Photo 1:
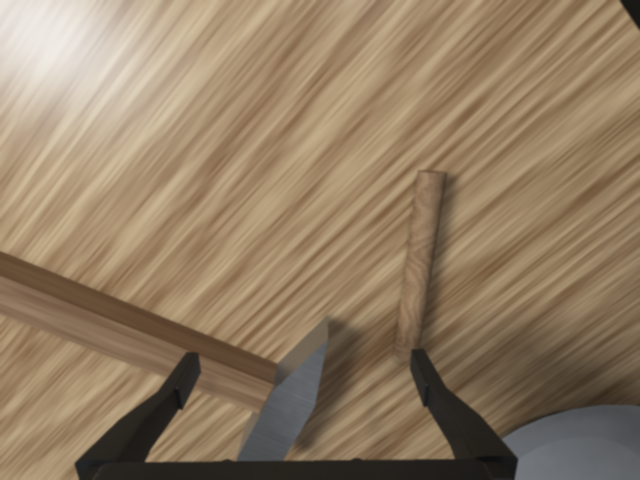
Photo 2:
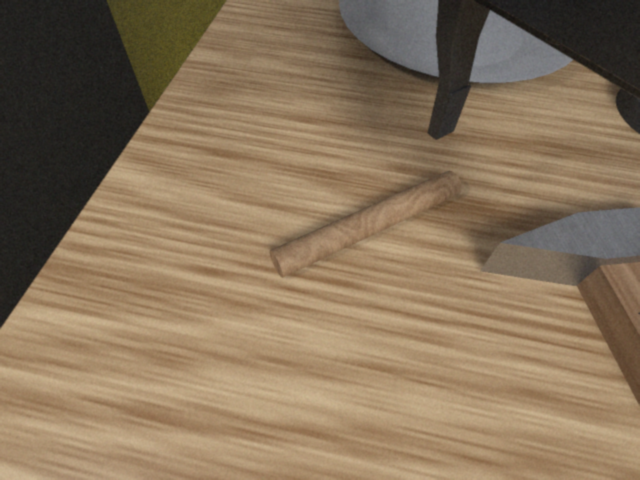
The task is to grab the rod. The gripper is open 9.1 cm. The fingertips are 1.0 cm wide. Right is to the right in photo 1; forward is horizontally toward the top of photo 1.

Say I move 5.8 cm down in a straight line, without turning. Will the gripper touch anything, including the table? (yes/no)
no
